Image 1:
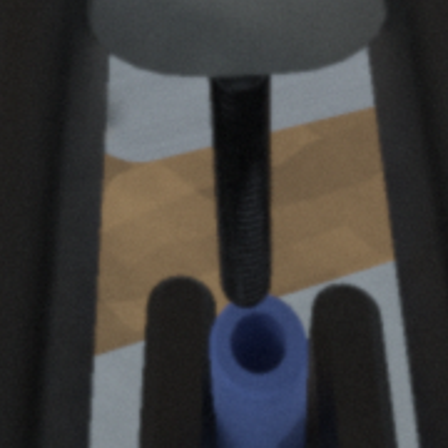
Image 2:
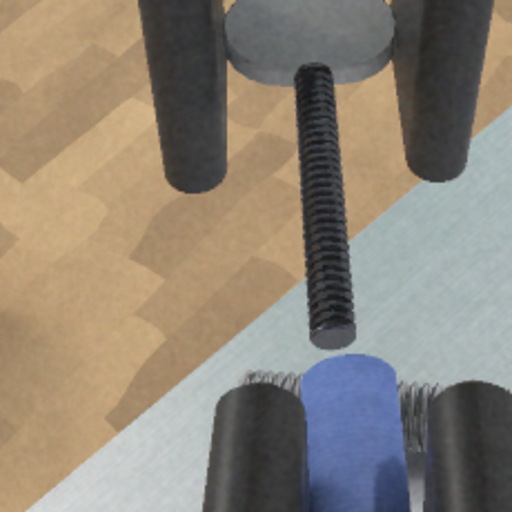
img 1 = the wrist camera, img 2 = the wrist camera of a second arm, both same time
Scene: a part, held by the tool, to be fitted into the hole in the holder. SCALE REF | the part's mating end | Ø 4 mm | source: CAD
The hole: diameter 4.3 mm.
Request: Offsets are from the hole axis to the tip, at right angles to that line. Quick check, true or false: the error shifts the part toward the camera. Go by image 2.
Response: False
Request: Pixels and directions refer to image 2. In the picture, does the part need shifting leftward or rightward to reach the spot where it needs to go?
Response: It needs shifting rightward.
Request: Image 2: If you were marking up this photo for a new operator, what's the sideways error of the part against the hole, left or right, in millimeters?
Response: Left, 0.9 mm
